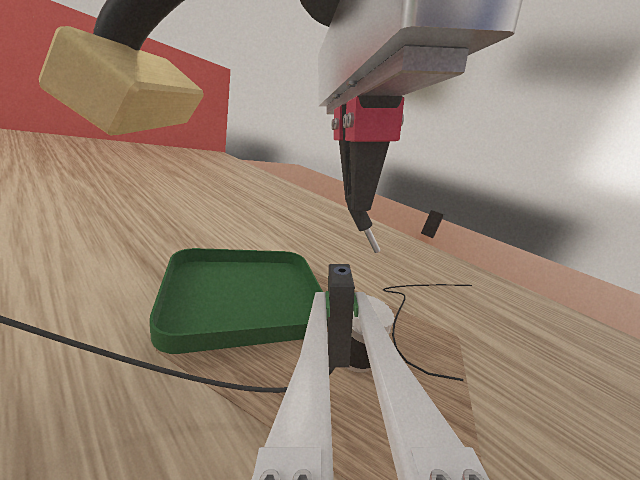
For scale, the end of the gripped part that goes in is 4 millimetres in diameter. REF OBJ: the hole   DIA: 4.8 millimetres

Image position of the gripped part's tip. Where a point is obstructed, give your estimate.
x=377, y=251
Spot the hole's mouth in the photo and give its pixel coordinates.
x=342, y=270
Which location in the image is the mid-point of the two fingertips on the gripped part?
x=357, y=206
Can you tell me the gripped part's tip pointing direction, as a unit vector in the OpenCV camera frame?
[0.47, 0.83, 0.29]
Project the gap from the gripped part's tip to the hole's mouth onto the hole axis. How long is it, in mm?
11 mm
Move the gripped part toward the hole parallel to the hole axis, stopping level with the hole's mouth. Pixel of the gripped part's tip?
x=376, y=266
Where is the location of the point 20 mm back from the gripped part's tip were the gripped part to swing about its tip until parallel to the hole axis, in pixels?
x=380, y=221
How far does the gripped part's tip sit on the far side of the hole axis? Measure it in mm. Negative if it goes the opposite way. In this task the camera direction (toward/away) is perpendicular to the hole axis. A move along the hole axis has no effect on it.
+9
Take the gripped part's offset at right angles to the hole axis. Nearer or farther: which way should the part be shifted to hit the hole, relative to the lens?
Nearer
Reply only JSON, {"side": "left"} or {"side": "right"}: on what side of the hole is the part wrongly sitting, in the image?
{"side": "right"}
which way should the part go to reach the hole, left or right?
left
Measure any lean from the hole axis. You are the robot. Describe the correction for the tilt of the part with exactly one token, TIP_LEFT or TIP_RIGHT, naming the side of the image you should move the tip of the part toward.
TIP_LEFT
